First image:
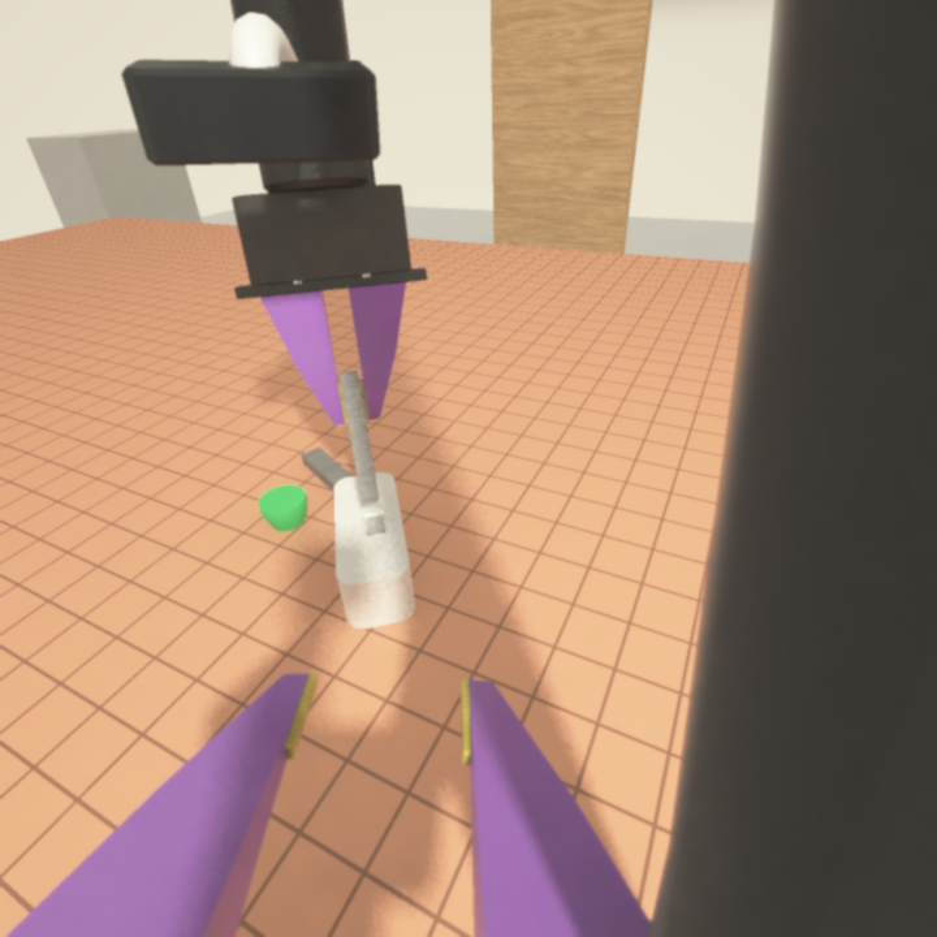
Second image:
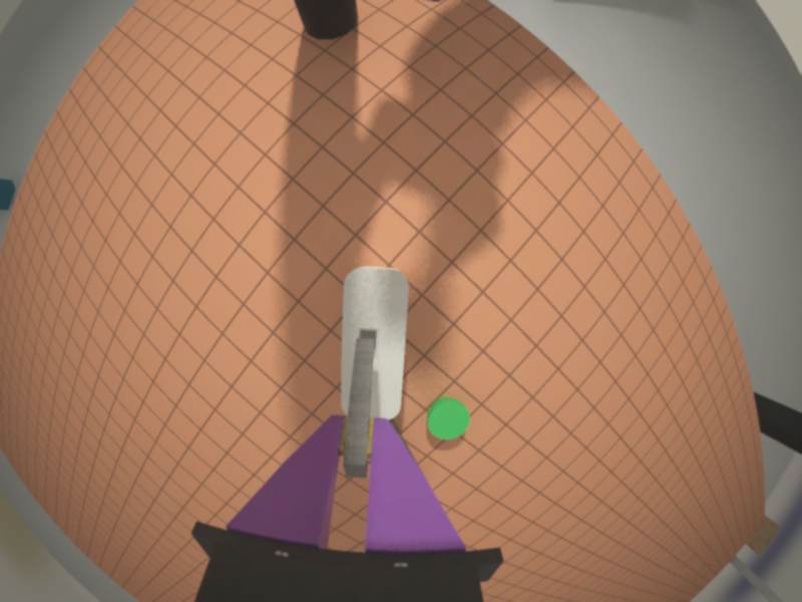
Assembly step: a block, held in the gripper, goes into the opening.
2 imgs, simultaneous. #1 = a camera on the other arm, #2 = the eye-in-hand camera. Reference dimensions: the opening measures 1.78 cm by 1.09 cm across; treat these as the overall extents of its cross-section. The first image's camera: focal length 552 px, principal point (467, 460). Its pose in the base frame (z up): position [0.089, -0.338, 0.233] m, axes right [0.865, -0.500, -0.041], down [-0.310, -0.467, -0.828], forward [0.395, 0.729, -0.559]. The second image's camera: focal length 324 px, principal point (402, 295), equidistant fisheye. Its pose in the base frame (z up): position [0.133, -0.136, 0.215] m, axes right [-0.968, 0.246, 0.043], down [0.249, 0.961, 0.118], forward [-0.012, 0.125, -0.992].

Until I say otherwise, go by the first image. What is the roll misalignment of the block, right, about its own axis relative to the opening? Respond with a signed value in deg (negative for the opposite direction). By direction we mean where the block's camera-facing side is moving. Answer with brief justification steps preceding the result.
Across its tip, its midline runs from (363, 502) to (378, 499)
Matched to the opening, that would run from (363, 502) to (378, 499)
So it's rolled about 0°
Answer: 0

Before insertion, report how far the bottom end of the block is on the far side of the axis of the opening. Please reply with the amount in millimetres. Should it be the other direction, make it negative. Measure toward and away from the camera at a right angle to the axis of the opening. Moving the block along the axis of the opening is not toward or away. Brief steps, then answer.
The first image: tip at (370, 500), opening at (374, 523)
The second image: tip at (365, 347), opening at (367, 344)
Let g be the gap along the axis, d the offset away from the first image's camera, and s the offset to the right in the first image
s ≈ -0.1 mm
In the first image it looks 13.1 mm out along the axis: 0.77 g + 0.63 d = 13.1
In the second image it looks 2.0 mm out along the axis: 0.27 g + 0.94 d + 0.21 s = 2.0
Solving: g = 19.9 mm, d = -3.6 mm
Answer: -3.6

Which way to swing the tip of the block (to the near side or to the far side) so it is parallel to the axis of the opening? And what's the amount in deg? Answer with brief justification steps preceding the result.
If it were straight, the block would be seen about 53° from end-on
It's seen about 85° from end-on
Its tail end leans 85 - 53 = 32° to the far side, so its tip points to the near side
Answer: far side, 32°
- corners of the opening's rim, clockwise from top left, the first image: (364, 515), (382, 512), (385, 531), (366, 534)
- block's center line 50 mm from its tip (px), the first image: (356, 414)
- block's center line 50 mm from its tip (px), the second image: (358, 426)
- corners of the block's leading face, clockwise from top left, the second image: (357, 337), (372, 338), (372, 357), (357, 356)
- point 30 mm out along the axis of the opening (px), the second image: (363, 359)
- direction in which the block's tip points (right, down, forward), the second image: [-0.01, -0.62, 0.78]
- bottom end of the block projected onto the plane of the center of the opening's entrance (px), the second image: (367, 339)
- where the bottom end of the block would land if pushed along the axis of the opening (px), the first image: (375, 527)
